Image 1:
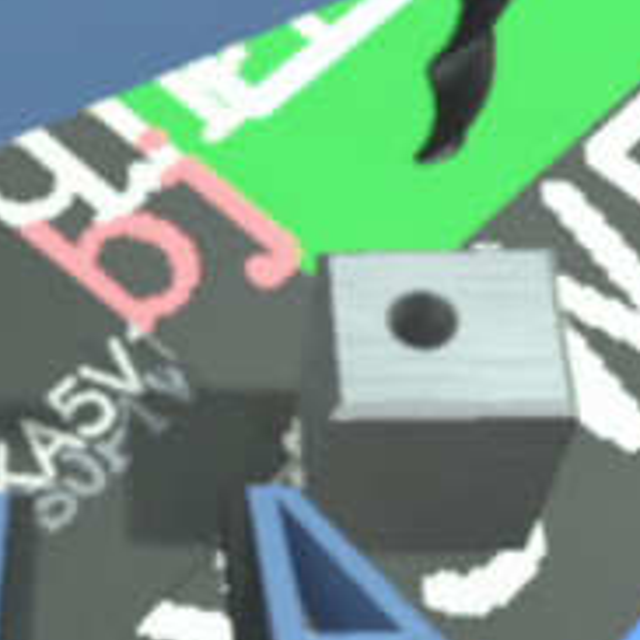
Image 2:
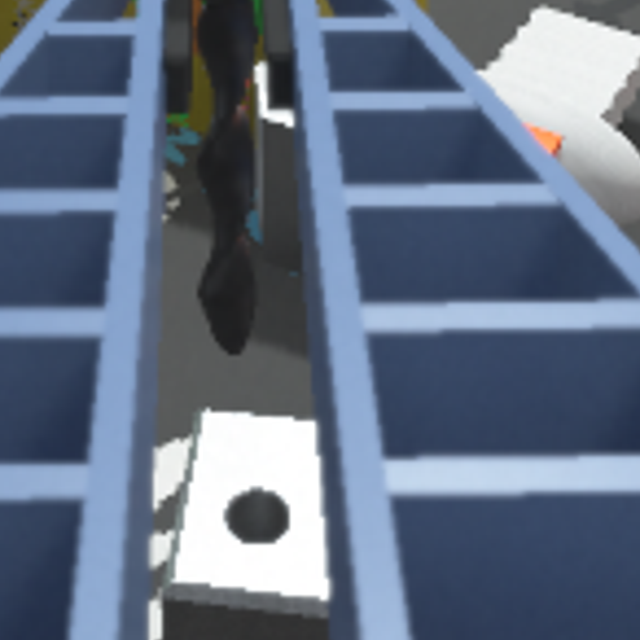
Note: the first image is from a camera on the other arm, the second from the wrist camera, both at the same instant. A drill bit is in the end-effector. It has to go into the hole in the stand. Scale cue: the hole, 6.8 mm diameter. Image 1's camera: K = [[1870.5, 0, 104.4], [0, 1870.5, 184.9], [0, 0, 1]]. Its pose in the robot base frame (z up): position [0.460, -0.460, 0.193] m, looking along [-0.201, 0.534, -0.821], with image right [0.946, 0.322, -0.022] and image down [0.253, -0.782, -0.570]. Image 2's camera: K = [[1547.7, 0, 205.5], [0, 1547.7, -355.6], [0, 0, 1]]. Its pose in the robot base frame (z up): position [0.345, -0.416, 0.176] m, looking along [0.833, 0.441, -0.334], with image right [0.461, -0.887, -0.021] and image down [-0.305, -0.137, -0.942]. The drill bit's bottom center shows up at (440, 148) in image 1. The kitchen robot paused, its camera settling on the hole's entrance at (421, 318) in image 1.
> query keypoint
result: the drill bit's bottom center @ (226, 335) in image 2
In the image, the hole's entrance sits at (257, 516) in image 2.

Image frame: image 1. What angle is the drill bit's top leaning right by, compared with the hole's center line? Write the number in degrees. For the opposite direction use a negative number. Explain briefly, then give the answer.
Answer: Bottom at (440, 148)
10 mm back along its center line: (457, 80)
If it were straight, that would be at (455, 79)
The difference has a component of 2.7 px right
At about 12.02 px/mm, that's 2.7 / 12.02 = 0.2 mm
Its top leans asin(0.2 / 10) = 1° that way, so its bottom points left
=> +1
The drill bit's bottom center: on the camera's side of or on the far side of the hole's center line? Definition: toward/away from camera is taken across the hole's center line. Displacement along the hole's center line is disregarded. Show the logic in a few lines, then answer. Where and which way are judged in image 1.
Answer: Image 1: bottom at (440, 148), hole at (421, 318)
Image 2: bottom at (226, 335), hole at (257, 516)
Let g be the gap along the axis, d the offset away from image 1's camera, and s the offset to the right in image 1
s ≈ -1.7 mm
In image 1 it looks 15.1 mm out along the axis: 0.52 g + 0.85 d + 0.01 s = 15.1
In image 2 it looks -2.9 mm across the axis (right is positive): -0.92 d + 0.4 s = -2.9
Solving: g = 25.1 mm, d = 2.4 mm
=> Far side
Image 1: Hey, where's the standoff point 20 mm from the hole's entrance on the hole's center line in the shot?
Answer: (447, 204)
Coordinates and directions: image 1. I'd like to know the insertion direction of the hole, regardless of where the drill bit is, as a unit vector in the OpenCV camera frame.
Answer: [0.02, 0.57, 0.82]
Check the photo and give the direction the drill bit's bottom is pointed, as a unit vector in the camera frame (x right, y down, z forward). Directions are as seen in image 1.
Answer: [0.00, 0.56, 0.83]
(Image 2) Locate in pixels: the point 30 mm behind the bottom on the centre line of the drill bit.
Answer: (226, 79)
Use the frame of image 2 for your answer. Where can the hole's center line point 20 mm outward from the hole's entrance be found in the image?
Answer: (256, 368)
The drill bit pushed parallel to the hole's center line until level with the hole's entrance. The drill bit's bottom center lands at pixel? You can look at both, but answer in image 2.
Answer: (230, 521)
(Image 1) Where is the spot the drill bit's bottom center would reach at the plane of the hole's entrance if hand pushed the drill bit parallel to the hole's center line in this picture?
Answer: (409, 294)
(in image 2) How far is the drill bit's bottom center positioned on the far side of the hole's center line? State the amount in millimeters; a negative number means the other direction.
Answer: -0.6
